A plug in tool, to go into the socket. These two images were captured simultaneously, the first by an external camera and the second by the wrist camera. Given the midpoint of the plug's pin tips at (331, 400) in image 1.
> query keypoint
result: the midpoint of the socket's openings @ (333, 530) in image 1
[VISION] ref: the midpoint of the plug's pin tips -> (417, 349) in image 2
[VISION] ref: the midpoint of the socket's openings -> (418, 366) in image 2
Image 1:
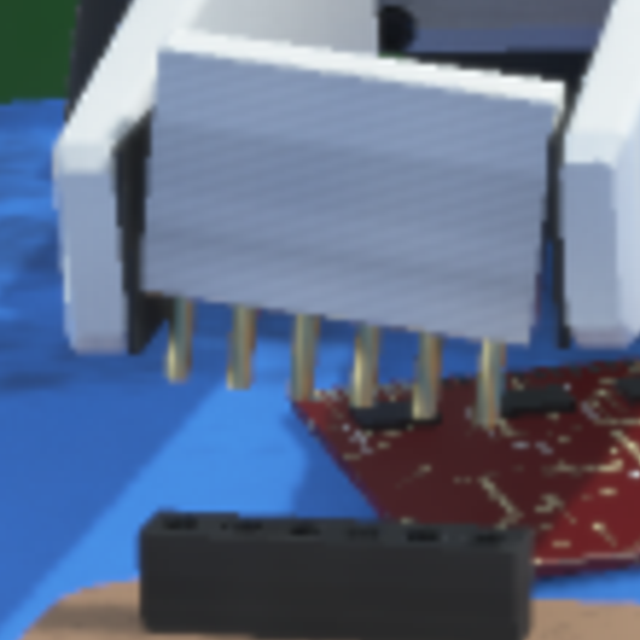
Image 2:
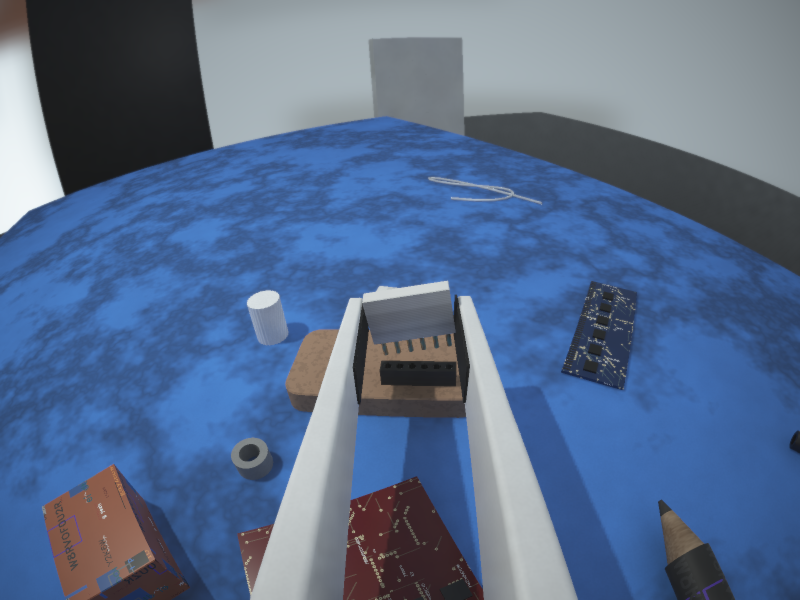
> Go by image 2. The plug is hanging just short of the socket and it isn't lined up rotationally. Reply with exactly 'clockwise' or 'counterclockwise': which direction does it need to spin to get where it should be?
clockwise
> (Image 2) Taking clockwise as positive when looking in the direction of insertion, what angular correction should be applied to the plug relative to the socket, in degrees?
4.6°
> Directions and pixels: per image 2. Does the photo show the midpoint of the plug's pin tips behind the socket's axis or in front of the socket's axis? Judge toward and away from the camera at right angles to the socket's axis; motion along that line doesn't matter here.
in front
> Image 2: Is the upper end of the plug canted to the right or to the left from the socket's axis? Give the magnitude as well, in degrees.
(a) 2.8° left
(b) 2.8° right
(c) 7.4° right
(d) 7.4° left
d
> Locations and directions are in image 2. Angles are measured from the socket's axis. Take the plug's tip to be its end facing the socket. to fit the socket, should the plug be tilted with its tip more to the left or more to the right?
left
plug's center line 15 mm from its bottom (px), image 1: (348, 219)
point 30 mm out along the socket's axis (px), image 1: (319, 167)
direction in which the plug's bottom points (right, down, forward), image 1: [-0.10, 0.90, 0.42]
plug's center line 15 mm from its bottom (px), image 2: (411, 319)
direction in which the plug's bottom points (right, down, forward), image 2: [0.19, 0.82, 0.54]
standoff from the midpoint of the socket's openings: 10 mm
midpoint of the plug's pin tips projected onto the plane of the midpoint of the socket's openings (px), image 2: (418, 368)
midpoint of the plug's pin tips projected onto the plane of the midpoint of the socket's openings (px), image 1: (336, 523)
